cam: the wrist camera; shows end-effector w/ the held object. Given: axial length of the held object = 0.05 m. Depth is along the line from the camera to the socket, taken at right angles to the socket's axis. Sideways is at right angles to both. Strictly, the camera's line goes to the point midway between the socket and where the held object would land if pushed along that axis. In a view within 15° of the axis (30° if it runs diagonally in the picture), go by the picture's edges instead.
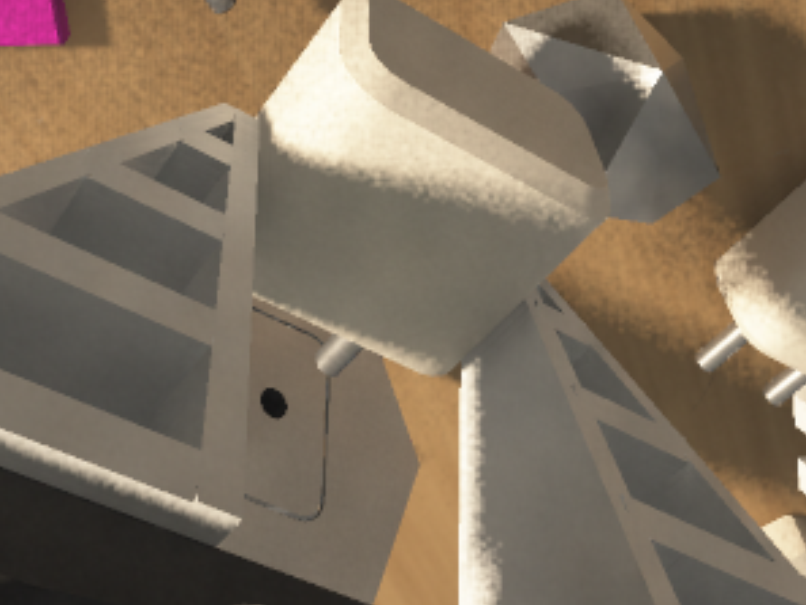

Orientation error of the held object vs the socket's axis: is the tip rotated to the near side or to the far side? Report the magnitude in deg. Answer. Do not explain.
0°
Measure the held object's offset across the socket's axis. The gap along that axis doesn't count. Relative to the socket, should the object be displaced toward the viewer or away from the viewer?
Away from the viewer
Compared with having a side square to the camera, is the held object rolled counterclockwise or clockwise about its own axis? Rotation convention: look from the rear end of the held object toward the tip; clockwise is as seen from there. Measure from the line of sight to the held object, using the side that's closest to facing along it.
counterclockwise
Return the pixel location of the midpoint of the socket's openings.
(220, 379)
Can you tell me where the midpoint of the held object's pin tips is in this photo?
(269, 338)
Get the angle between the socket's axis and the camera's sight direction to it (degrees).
42°
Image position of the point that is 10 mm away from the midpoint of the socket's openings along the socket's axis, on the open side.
(253, 341)
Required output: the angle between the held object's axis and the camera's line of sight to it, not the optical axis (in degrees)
46°
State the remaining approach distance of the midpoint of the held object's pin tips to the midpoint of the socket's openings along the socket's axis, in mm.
16.8 mm
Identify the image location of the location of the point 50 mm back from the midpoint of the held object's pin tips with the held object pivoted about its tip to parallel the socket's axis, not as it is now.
(484, 88)
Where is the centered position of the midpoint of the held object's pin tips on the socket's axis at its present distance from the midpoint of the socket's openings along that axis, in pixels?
(276, 313)
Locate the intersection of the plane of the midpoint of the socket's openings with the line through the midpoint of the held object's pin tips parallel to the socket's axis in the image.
(211, 405)
